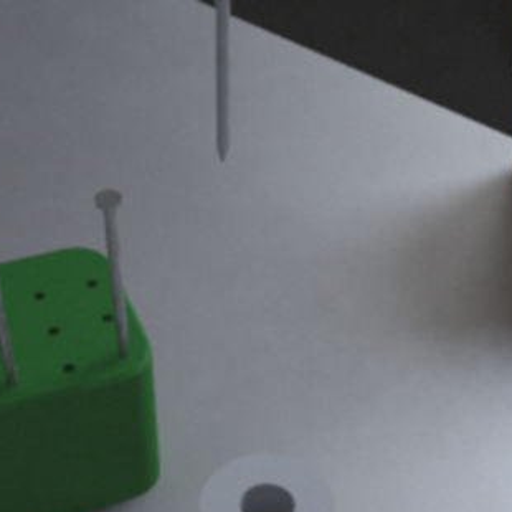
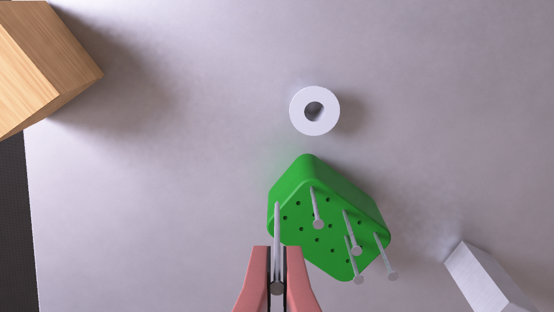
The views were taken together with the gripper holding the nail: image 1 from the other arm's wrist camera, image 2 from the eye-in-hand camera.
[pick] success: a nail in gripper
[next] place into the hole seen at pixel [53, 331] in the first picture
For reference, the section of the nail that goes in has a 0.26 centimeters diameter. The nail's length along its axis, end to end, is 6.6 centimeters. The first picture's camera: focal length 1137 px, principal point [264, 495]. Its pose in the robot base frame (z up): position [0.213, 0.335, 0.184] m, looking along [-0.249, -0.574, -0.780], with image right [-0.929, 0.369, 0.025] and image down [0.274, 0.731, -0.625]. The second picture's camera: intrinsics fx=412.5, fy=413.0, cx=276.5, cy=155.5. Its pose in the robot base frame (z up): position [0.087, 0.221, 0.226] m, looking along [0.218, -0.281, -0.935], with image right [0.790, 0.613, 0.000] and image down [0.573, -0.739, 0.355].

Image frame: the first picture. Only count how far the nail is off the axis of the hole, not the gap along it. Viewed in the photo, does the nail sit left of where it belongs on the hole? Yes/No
No
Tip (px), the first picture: [222, 162]
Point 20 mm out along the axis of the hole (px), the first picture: [42, 263]
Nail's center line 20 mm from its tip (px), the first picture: [222, 73]
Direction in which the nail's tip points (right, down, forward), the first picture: [-0.03, 0.63, 0.78]
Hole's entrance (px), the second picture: [314, 214]
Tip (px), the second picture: [277, 201]
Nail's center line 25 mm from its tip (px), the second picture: [277, 227]
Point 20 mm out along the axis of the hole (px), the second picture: [317, 231]
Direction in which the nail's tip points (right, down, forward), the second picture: [0.00, -0.35, 0.94]
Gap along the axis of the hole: 44.4 mm
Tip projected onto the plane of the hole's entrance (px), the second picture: [277, 166]
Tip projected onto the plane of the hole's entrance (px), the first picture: [223, 323]
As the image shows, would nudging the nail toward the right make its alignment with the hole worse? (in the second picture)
No
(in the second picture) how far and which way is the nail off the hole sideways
19.7 mm left
